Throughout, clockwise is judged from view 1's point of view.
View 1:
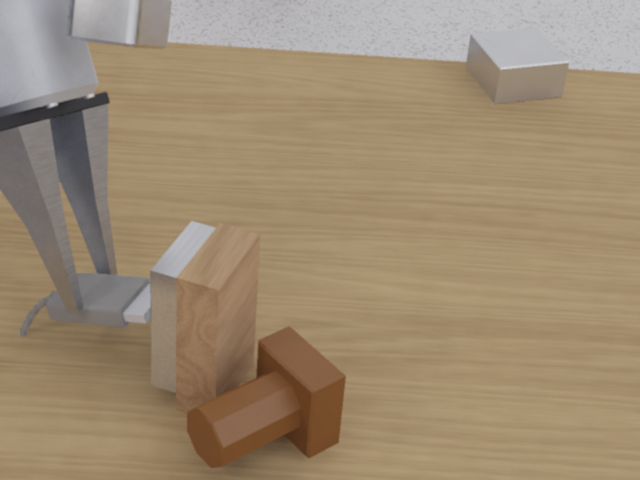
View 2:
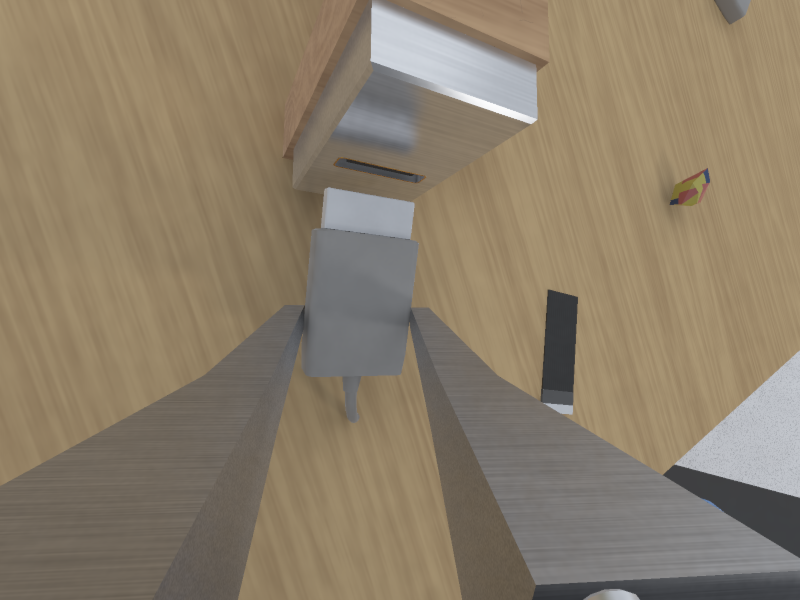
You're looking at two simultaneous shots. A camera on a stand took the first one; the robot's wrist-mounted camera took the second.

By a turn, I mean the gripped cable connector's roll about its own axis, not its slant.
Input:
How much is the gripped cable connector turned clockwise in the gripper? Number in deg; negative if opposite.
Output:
-18

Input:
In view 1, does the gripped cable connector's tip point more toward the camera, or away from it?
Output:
Toward
